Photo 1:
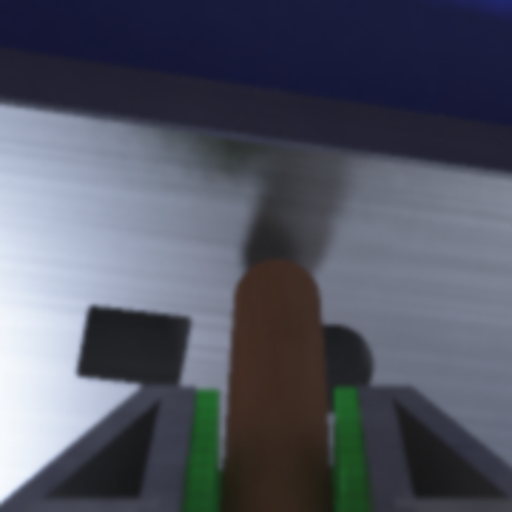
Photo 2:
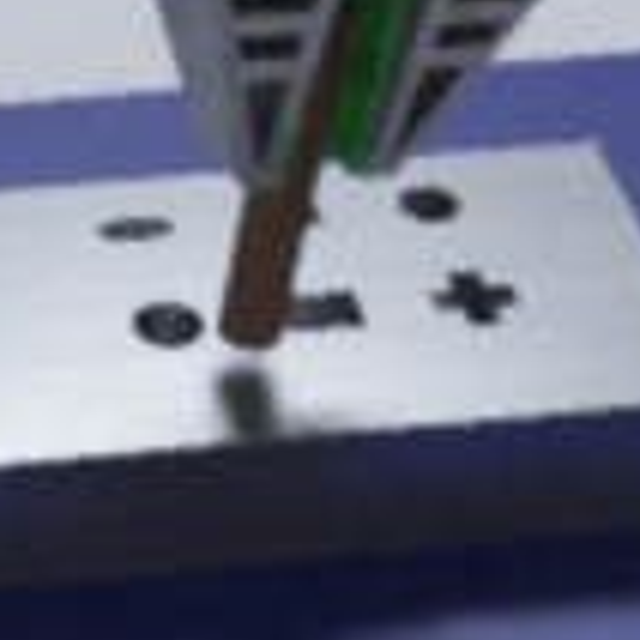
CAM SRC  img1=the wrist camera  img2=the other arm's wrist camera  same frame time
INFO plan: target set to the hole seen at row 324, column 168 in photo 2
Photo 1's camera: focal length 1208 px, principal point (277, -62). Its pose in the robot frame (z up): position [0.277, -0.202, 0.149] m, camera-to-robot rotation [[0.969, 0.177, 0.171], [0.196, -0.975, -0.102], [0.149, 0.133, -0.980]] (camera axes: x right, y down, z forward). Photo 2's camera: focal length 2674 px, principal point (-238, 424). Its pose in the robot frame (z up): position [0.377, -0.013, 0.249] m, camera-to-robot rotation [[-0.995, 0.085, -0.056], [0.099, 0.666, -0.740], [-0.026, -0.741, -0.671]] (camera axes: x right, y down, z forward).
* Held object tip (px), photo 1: (277, 299)
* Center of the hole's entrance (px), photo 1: (327, 369)
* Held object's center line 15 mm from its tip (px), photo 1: (277, 399)
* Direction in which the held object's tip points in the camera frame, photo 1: [0.00, -0.23, 0.97]
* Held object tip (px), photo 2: (248, 333)
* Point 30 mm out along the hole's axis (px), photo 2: (188, 120)
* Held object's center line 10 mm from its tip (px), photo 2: (264, 260)
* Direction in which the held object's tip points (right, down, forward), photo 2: [-0.09, 0.83, 0.56]
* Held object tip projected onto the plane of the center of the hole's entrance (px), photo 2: (244, 364)
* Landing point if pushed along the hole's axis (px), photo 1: (269, 278)
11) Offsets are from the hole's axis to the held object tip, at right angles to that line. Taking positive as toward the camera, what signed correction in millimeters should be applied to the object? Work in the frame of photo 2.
-6 mm
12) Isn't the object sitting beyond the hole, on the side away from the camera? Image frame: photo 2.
No
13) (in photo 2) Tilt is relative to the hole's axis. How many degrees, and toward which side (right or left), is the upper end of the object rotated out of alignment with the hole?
5° to the right
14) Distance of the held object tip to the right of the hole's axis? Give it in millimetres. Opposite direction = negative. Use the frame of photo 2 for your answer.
9
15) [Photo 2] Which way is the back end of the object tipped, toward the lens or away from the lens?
Away from the lens
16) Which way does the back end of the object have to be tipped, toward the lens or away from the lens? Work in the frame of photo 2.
Toward the lens
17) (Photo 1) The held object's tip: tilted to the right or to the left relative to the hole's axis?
Right
